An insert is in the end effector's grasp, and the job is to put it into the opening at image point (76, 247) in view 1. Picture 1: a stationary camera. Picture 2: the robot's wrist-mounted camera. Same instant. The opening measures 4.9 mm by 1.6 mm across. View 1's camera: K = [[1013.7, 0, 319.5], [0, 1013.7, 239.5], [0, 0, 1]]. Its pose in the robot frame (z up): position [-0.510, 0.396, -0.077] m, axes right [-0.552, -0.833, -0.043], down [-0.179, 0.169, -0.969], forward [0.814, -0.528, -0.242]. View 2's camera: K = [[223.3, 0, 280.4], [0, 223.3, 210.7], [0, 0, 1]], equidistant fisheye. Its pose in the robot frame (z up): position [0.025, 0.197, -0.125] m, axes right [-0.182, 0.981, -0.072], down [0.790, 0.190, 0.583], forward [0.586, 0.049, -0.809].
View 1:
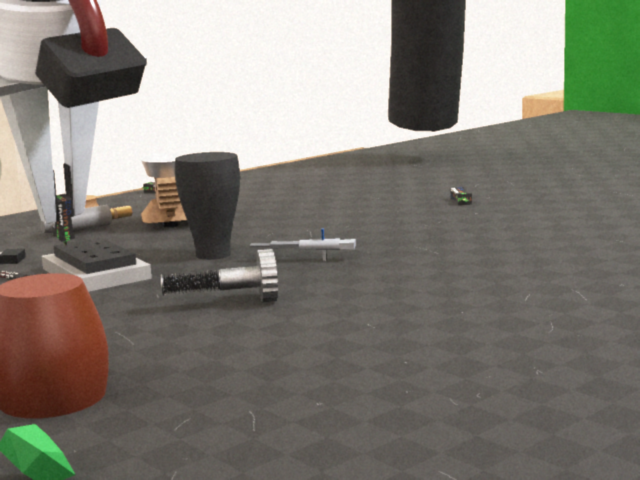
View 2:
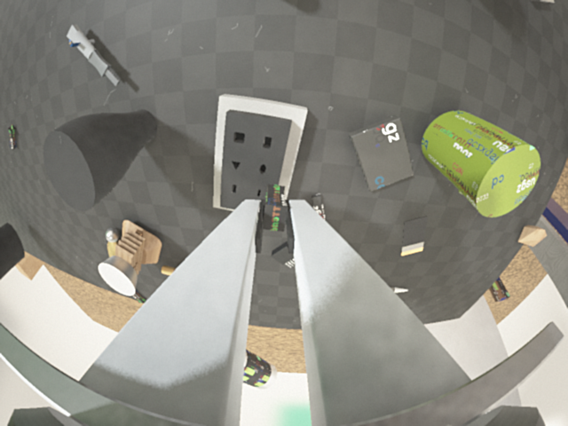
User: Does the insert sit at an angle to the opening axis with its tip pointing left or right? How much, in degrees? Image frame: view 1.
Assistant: Left, 1°

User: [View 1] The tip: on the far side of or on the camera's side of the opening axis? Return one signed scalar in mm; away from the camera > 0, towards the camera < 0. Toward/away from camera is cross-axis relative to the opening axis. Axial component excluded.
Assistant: -7.8

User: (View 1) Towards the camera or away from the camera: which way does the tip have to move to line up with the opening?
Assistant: Away

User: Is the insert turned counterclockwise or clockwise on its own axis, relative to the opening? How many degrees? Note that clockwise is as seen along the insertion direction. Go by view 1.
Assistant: Hard to tell from this view: probably between 16° clockwise and 19° counterclockwise. I'd look again from closer, or from another side.

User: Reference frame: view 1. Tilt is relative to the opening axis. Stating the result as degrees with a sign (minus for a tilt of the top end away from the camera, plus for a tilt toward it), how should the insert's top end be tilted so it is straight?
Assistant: -13°

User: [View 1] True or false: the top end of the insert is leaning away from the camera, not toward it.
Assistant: False

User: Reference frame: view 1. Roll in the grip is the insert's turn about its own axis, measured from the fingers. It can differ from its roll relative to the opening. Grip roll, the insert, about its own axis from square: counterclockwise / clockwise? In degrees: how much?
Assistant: Can't tell exactly from this view: probably between 23° clockwise and 12° counterclockwise. A closer look or another angle would help.

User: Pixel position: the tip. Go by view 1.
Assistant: [65, 244]

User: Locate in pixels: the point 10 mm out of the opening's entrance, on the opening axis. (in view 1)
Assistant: [74, 231]

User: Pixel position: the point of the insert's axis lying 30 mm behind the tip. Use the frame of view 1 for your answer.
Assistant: [61, 200]

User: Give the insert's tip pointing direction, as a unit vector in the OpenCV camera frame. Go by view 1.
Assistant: [-0.03, 0.90, 0.44]

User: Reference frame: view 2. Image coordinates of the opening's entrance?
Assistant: [259, 193]

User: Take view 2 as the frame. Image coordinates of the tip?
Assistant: [275, 191]

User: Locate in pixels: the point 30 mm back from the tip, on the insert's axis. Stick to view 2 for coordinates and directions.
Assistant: [274, 216]

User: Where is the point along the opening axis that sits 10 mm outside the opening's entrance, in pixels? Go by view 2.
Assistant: [256, 203]

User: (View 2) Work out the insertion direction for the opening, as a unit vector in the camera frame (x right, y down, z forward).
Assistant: [0.07, -0.58, 0.81]

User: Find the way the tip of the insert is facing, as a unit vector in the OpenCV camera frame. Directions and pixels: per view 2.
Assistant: [-0.02, -0.41, 0.91]

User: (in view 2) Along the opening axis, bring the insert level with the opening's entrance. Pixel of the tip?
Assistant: [275, 187]

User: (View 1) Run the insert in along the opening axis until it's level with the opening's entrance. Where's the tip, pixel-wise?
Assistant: [66, 251]
